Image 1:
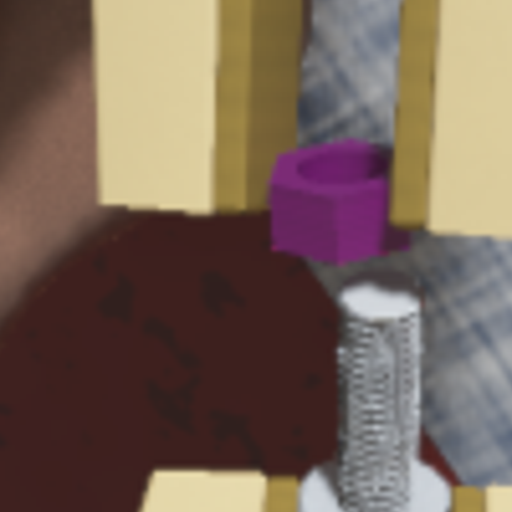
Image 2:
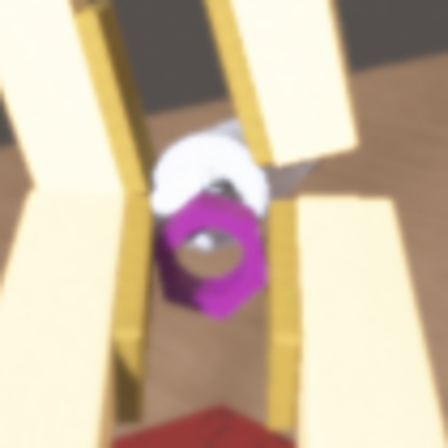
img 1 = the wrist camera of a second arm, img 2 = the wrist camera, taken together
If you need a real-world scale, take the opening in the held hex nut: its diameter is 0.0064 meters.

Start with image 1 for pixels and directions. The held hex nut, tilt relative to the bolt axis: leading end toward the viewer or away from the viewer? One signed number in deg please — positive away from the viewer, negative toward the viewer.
-12

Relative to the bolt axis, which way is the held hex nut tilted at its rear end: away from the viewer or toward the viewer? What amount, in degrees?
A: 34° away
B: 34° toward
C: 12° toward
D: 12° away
D

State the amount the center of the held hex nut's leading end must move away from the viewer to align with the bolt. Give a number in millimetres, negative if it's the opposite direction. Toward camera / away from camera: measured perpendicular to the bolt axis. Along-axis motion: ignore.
-3

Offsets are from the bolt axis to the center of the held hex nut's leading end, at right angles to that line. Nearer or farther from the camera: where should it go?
nearer

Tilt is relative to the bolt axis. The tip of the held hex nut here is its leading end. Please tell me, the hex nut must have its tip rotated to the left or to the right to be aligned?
To the left.

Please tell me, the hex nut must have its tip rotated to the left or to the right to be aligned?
To the left.

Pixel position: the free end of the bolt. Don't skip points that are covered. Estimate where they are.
(382, 291)

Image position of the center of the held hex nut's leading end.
(347, 235)

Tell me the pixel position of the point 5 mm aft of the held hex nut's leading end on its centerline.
(342, 168)

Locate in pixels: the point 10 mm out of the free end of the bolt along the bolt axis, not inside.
(386, 169)

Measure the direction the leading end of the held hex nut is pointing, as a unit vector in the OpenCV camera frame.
[0.05, 0.87, 0.48]

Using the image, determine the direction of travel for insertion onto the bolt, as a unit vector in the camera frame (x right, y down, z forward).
[-0.02, 0.75, 0.66]

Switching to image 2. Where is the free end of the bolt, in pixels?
(178, 214)

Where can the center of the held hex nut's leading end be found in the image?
(210, 245)

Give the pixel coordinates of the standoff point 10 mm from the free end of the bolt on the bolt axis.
(160, 226)

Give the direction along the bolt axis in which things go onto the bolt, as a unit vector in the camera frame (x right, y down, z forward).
[0.13, -0.07, 0.99]

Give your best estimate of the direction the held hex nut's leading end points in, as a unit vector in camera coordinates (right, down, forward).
[0.00, -0.25, 0.97]

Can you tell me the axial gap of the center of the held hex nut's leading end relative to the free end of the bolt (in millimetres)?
2 mm

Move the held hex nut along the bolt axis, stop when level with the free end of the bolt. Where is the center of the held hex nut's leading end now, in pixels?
(213, 241)

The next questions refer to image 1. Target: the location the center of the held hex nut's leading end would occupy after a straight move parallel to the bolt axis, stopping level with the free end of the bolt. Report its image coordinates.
(346, 261)
